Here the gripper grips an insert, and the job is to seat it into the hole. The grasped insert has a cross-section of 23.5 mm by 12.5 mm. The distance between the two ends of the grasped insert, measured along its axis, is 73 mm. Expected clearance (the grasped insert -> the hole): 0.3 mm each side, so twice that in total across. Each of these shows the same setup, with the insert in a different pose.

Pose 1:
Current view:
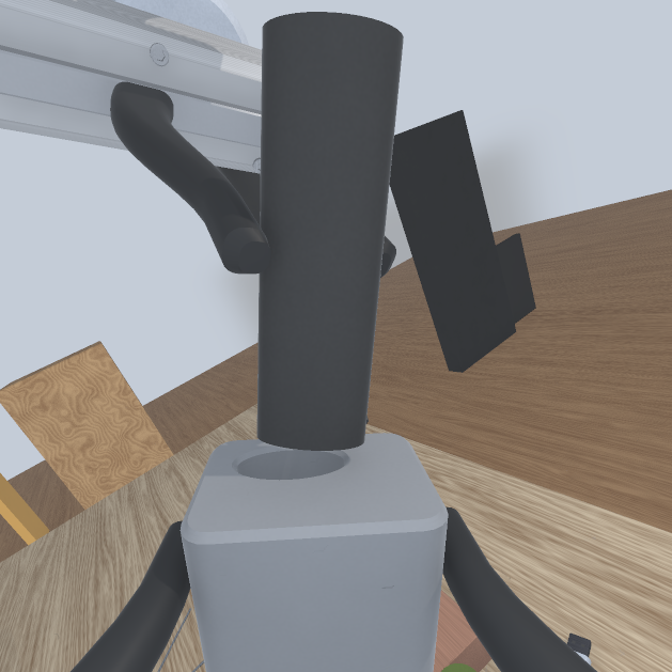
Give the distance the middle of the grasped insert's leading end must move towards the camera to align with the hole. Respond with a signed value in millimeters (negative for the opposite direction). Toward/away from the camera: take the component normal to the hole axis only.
-0.4

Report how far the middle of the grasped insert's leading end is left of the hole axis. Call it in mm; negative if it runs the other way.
-4.7

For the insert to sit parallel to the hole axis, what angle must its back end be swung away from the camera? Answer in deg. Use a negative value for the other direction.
-3
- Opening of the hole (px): (290, 460)
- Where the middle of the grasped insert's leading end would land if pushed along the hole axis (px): (311, 460)
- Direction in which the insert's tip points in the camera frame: [-0.06, 0.96, 0.28]
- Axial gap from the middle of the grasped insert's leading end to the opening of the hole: 5.6 mm

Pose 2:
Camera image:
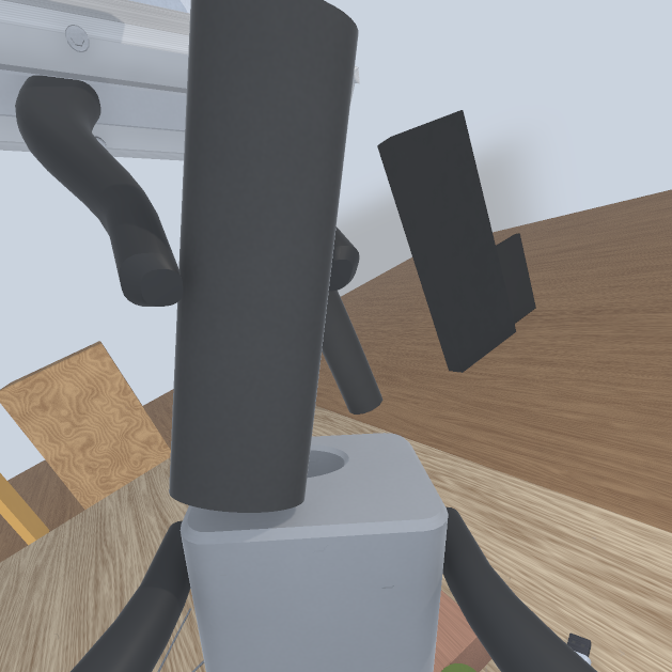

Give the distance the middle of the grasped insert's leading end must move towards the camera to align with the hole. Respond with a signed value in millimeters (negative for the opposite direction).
-16.6

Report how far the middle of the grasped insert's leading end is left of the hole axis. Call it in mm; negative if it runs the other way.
+10.7

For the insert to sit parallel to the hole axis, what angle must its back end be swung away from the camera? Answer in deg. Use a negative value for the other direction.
-7
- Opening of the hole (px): (290, 460)
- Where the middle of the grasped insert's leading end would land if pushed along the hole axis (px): (240, 514)
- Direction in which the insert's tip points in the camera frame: [-0.11, 0.98, 0.19]
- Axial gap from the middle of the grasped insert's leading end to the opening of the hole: 4.3 mm

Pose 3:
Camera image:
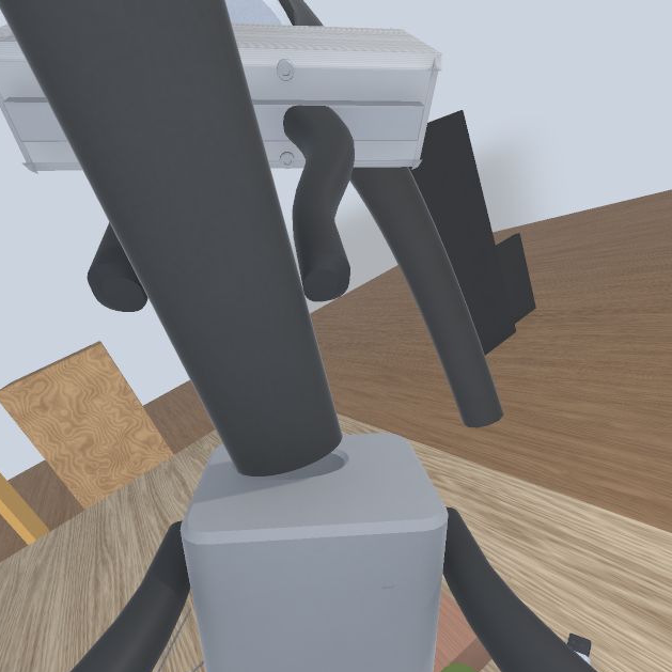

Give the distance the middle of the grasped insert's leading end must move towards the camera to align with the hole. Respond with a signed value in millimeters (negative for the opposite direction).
-3.2

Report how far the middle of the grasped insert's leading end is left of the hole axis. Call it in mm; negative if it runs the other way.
+0.3

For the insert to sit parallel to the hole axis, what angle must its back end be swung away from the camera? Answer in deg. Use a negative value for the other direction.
+14
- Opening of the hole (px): (290, 460)
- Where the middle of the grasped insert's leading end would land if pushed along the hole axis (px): (290, 468)
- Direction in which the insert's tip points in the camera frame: [0.22, 0.80, 0.56]
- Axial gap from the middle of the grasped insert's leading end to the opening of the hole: 4.5 mm

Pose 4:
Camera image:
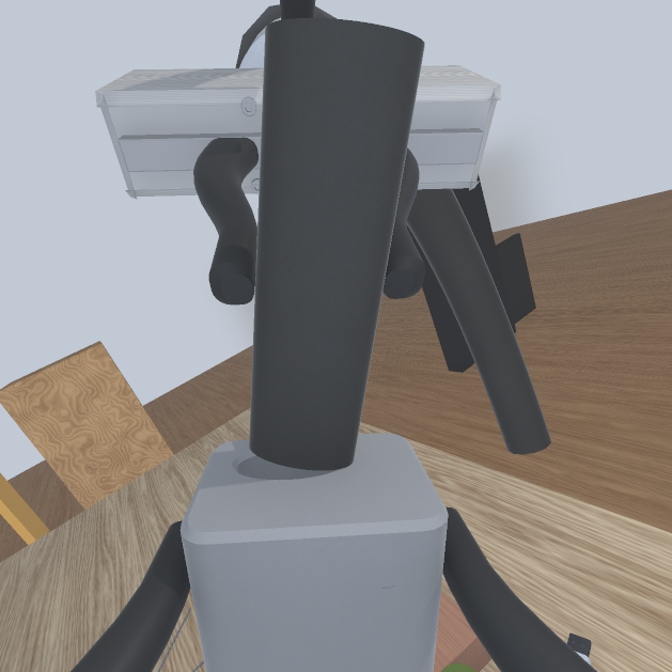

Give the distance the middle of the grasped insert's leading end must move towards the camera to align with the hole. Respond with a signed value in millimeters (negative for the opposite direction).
+0.2

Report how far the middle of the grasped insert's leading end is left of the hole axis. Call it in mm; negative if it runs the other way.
-2.4

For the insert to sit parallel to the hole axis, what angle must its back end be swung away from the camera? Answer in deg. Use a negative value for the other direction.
+6
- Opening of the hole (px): (290, 460)
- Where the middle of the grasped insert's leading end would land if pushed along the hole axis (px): (301, 459)
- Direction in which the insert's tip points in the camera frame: [-0.11, 0.90, 0.41]
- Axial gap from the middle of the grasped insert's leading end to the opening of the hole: 1.9 mm

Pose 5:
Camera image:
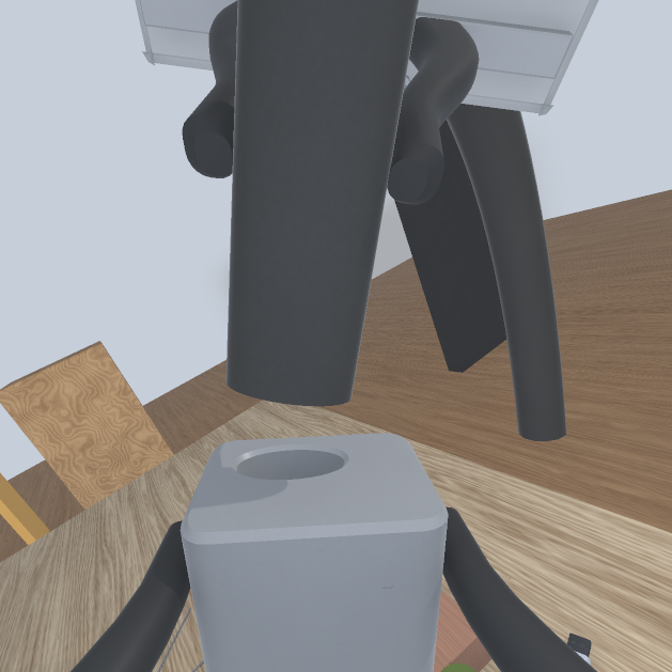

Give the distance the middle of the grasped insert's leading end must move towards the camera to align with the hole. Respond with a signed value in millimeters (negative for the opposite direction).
-8.2

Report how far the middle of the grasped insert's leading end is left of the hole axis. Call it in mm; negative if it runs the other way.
-0.5

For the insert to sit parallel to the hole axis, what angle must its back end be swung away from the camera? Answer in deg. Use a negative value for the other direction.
+5
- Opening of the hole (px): (290, 460)
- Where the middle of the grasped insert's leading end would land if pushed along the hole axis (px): (294, 481)
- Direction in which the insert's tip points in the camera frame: [-0.12, 0.91, 0.39]
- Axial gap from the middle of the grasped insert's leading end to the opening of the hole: 20.0 mm

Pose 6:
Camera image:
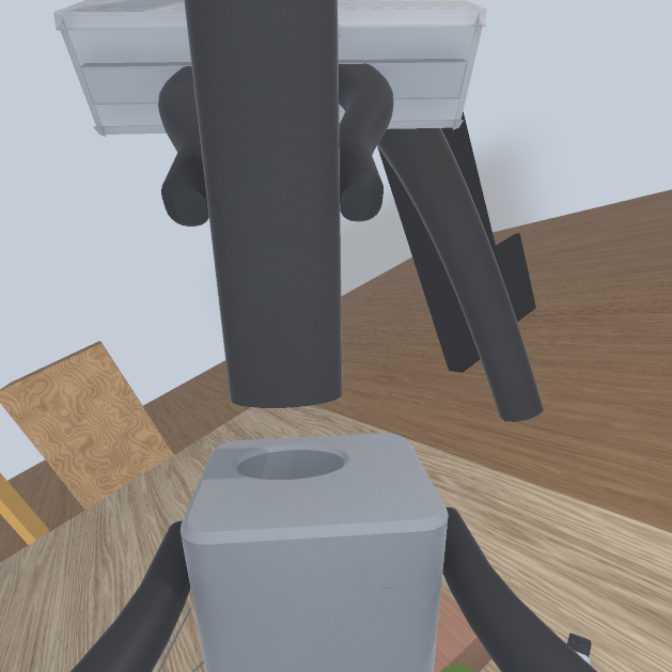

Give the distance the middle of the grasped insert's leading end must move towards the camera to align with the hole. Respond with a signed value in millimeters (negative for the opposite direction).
0.0

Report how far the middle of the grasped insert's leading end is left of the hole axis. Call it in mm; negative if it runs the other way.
0.0

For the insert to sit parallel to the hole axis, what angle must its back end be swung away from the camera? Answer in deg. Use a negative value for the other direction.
0
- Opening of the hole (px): (290, 460)
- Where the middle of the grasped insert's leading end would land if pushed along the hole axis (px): (290, 460)
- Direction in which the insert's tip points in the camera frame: [0.03, 0.94, 0.34]
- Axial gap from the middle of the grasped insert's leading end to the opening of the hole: 15.4 mm

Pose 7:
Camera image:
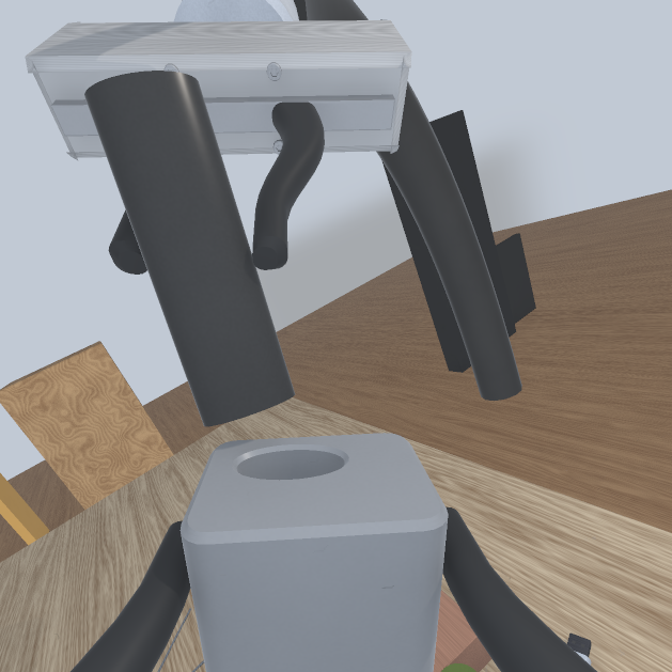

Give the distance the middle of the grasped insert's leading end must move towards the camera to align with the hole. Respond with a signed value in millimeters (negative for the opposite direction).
+14.1

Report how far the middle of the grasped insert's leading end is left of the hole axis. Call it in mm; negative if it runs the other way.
+8.2

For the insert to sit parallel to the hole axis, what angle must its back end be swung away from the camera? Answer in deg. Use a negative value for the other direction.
-10
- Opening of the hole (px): (290, 460)
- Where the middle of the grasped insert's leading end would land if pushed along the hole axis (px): (253, 435)
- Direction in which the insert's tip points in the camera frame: [0.28, 0.94, 0.19]
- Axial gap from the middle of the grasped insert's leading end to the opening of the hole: 7.3 mm

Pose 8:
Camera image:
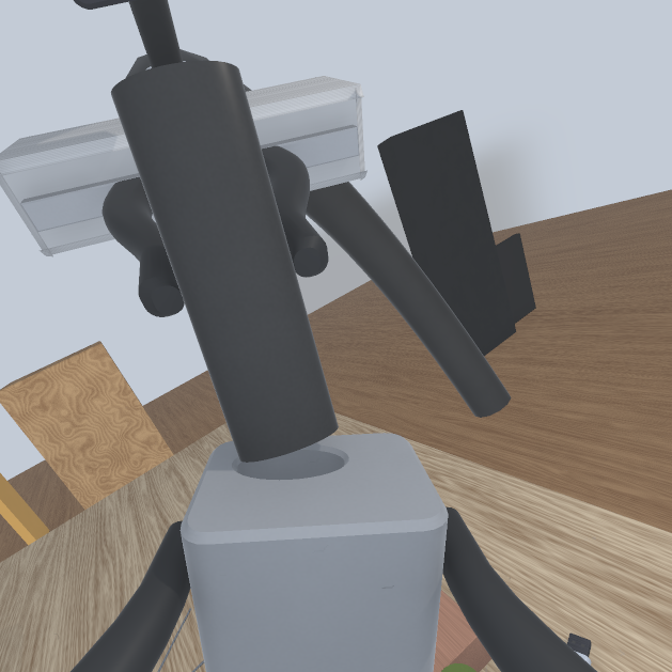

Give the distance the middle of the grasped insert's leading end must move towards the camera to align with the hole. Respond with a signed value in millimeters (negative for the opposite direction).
+2.7

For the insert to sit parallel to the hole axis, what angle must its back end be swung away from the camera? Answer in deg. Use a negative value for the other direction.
-7
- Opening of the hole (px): (290, 460)
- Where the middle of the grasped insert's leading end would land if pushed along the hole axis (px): (290, 454)
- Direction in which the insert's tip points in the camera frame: [0.26, 0.93, 0.24]
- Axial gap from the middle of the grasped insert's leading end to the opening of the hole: 3.2 mm
